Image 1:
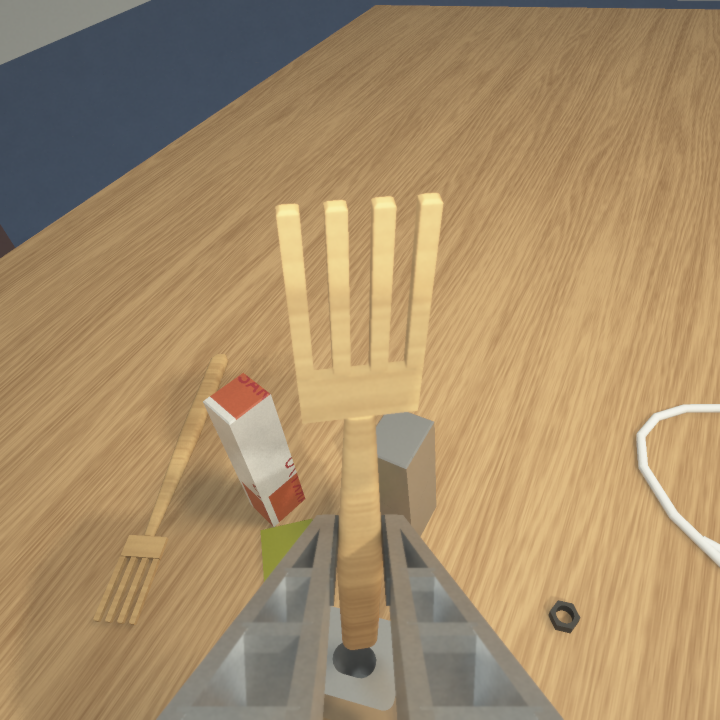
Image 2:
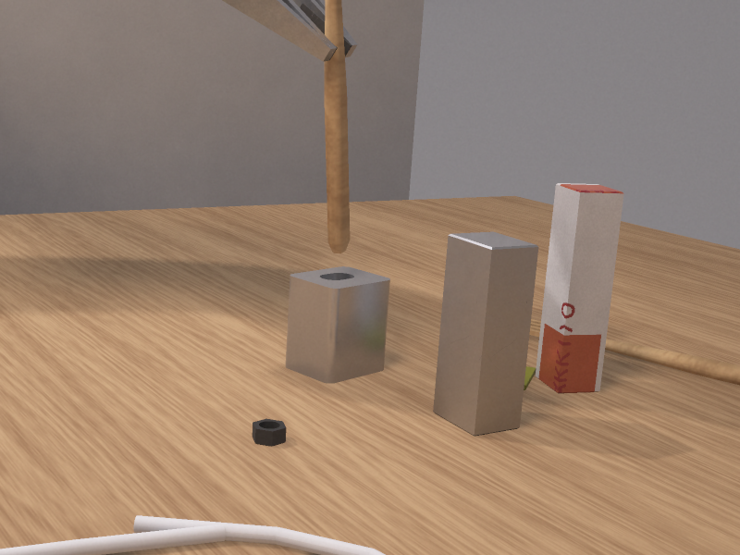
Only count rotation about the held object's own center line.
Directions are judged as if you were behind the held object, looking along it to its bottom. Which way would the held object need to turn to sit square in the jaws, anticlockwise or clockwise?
Clockwise
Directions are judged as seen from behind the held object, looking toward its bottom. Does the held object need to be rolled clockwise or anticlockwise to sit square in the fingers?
Clockwise
